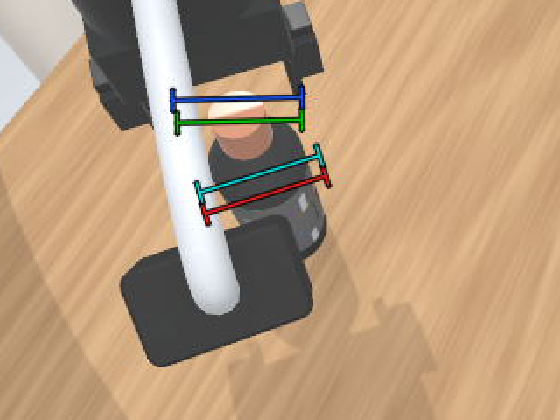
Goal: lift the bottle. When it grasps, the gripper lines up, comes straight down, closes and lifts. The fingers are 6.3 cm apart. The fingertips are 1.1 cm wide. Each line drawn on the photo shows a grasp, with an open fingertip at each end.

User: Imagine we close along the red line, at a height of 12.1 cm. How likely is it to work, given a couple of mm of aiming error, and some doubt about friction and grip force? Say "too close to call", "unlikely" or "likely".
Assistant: unlikely
